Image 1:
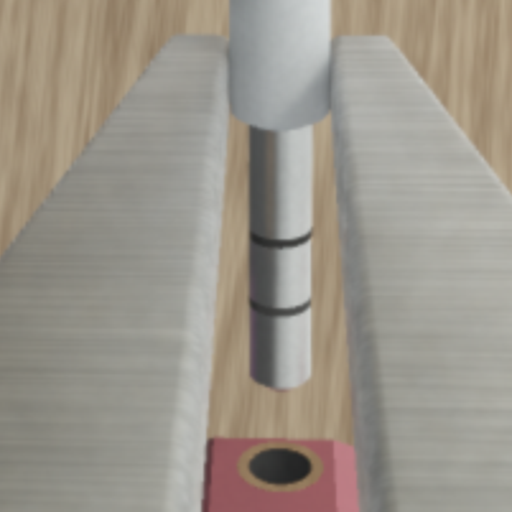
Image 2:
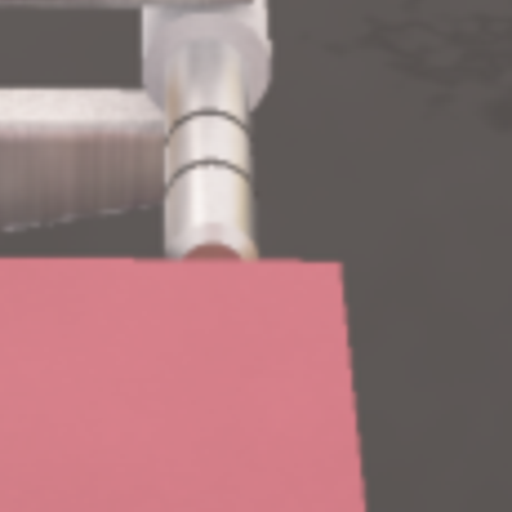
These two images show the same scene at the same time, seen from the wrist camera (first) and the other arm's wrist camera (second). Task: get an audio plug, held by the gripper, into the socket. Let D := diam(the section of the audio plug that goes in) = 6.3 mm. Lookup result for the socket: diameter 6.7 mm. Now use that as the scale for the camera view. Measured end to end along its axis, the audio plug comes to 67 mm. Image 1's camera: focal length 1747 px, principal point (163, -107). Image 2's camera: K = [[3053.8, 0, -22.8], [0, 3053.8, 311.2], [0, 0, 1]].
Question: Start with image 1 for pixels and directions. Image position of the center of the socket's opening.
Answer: (280, 466)
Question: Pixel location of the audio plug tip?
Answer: (279, 380)
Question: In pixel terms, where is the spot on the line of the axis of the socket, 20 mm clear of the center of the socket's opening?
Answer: (280, 293)
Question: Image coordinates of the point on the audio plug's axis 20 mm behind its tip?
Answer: (279, 202)
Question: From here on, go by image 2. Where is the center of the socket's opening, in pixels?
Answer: (215, 349)
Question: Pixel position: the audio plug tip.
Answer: (212, 270)
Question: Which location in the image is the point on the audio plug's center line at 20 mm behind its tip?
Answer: (207, 132)
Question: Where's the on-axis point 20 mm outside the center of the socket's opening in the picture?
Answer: (210, 199)
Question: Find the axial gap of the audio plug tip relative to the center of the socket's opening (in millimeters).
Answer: 10 mm
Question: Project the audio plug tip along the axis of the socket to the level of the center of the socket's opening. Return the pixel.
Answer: (214, 350)
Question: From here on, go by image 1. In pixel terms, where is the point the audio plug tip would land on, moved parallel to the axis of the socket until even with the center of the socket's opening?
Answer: (279, 466)
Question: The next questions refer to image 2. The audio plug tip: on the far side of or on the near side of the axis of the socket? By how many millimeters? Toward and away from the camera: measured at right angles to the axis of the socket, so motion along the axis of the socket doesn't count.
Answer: 0 mm
